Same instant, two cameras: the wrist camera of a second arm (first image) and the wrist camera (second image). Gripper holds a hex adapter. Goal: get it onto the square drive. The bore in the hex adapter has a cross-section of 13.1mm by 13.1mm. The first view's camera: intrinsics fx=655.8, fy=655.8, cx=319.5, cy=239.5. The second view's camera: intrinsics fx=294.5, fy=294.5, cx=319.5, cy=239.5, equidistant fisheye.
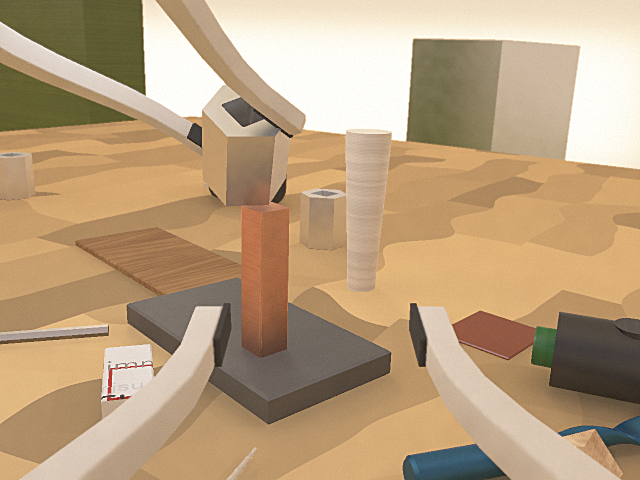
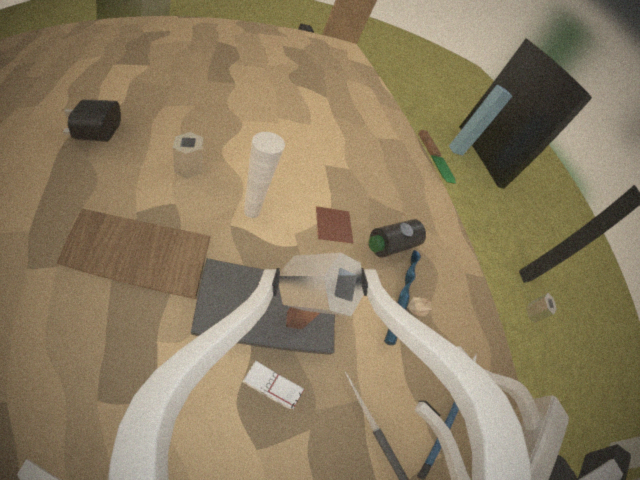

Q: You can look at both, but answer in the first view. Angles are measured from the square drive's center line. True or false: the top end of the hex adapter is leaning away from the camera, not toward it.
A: False

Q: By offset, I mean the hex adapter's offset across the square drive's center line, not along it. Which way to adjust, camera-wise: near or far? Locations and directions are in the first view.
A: Near.

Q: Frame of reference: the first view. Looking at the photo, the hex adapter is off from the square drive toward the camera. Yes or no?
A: No

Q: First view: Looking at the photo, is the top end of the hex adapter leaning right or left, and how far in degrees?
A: Right, 3°

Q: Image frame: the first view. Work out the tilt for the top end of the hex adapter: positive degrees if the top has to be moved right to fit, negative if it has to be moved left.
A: -3°
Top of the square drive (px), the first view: (265, 206)
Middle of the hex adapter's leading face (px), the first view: (244, 179)
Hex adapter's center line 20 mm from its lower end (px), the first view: (246, 138)
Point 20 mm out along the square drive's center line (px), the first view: (265, 150)
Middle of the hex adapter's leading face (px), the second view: (298, 283)
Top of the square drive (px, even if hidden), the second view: (318, 293)
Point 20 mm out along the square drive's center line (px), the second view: (330, 279)
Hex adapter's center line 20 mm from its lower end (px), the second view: (325, 284)
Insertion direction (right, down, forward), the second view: [-0.32, 0.51, 0.80]
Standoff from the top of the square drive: 7.4 mm
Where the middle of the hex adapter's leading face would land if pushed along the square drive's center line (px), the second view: (295, 288)
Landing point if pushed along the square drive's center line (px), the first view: (244, 199)

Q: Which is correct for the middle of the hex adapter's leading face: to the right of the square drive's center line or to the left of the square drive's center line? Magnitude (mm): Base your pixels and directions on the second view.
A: 13.5 mm left

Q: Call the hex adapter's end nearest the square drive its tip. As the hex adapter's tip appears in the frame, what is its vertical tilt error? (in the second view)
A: Tip tilted up

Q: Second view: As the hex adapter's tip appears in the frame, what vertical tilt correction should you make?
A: Tip tilted down
